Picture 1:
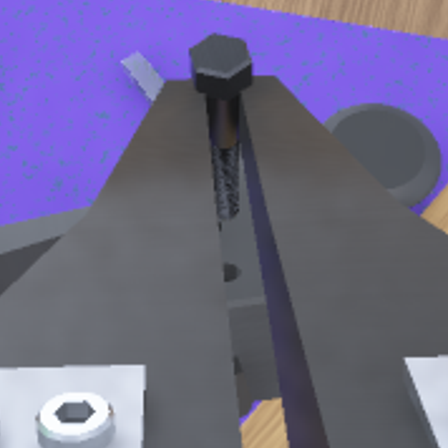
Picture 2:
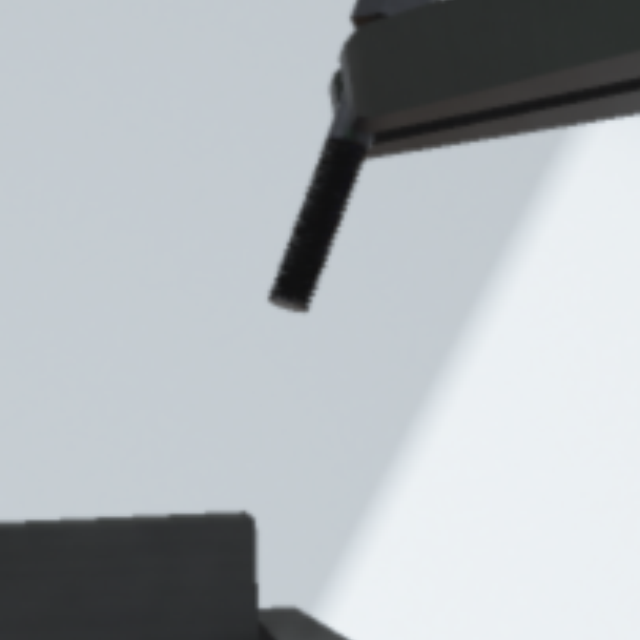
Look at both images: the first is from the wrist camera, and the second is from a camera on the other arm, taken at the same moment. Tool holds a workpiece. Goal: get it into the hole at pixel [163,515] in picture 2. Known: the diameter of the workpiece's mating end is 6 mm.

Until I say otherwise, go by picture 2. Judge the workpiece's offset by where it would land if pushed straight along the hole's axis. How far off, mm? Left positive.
-17.4 mm
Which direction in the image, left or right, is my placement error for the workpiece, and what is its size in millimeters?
Right, 17.4 mm
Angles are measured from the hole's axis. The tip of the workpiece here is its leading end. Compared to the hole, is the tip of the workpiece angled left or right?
Left.
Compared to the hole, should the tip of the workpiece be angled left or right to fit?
Right.
